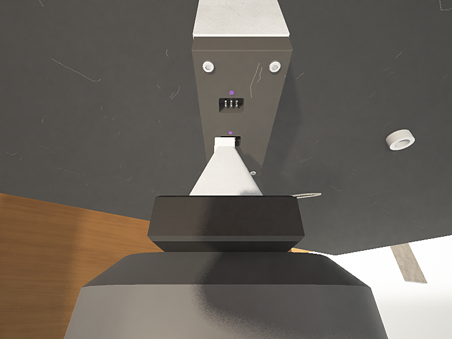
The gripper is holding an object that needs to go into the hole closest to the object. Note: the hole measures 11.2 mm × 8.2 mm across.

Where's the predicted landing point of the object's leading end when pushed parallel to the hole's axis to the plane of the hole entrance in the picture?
[224, 141]
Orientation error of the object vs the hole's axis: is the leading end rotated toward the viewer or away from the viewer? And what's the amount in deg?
Toward, 1 degree
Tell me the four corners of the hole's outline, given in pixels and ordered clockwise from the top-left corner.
[219, 136], [241, 136], [240, 146], [220, 146]
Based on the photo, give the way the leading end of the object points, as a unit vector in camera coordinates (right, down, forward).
[0.01, -0.84, 0.54]
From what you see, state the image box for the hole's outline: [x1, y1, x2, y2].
[219, 136, 241, 146]
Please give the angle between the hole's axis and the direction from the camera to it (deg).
49 degrees
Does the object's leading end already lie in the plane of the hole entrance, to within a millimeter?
Yes
